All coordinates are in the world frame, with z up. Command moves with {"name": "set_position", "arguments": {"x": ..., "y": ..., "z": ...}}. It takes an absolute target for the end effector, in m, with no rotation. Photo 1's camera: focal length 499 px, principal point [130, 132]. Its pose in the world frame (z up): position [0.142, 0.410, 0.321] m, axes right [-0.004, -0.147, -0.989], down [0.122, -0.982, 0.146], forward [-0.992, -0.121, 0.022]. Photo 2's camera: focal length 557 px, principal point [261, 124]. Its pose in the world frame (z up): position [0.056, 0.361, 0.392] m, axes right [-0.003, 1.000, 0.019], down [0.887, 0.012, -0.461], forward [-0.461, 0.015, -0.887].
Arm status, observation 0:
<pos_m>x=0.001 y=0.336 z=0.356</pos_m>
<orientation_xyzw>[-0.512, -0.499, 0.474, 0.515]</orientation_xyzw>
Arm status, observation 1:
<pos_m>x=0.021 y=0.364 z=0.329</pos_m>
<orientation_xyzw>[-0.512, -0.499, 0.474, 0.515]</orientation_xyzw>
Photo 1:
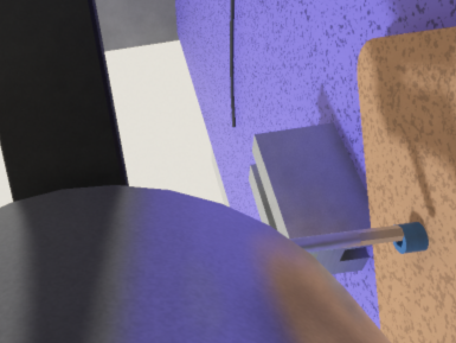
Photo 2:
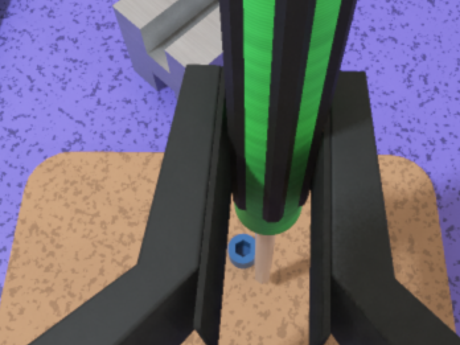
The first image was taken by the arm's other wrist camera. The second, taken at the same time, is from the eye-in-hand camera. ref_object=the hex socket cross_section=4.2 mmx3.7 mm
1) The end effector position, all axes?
x=0.021 y=0.364 z=0.329
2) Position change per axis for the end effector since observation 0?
x=0.020 y=0.028 z=-0.027
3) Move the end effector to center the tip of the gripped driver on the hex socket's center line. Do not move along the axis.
{"name": "set_position", "arguments": {"x": 0.014, "y": 0.359, "z": 0.329}}
